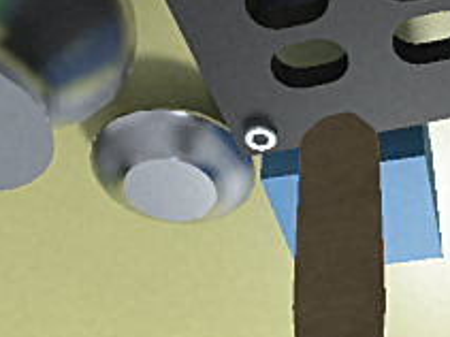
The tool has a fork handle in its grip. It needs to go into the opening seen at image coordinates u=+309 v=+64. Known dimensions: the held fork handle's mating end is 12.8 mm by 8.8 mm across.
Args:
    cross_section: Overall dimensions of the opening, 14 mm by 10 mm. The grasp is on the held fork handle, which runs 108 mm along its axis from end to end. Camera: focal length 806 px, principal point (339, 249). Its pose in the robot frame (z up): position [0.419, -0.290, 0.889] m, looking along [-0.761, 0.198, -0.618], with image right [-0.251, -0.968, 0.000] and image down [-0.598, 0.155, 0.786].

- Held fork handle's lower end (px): (339, 126)
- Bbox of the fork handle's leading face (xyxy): [315, 112, 362, 139]
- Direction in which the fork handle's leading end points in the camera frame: [0.00, -0.79, 0.62]
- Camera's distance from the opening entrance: 14.5 cm
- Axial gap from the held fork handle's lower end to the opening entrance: 0.016 m
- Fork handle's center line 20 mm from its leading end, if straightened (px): (339, 220)
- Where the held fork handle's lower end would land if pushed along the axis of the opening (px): (339, 62)
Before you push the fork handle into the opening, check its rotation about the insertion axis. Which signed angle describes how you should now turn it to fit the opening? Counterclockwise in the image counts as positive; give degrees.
-3°
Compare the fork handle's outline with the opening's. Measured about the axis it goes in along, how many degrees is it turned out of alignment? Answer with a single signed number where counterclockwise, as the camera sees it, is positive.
+3 degrees
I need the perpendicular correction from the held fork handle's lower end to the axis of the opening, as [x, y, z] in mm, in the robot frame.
[0.8, 5.1, 0.0]
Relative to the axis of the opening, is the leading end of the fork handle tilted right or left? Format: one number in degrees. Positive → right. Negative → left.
0
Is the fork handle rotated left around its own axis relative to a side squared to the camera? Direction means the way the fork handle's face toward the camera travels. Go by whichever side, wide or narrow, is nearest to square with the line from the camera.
Yes
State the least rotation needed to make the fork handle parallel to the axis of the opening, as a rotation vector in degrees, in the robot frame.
[0, 0, 0]
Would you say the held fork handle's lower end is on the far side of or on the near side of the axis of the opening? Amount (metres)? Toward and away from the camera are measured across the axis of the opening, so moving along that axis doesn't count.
0.001 m to the near side
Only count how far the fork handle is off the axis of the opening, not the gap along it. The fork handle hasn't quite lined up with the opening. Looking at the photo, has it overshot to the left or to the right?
It has overshot to the right.
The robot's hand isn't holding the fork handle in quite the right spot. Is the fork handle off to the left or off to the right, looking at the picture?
It's off to the right.
